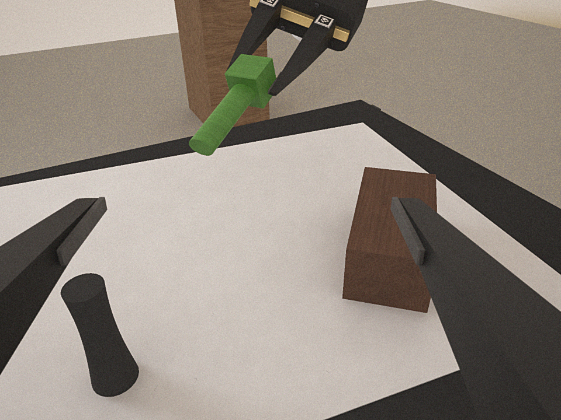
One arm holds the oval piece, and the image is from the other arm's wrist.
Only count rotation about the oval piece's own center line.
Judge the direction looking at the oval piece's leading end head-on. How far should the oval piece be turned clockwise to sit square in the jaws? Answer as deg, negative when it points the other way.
+17
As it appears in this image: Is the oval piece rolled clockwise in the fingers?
no
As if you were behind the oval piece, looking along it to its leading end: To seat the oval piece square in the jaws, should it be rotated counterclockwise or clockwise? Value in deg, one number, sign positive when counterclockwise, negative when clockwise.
+17
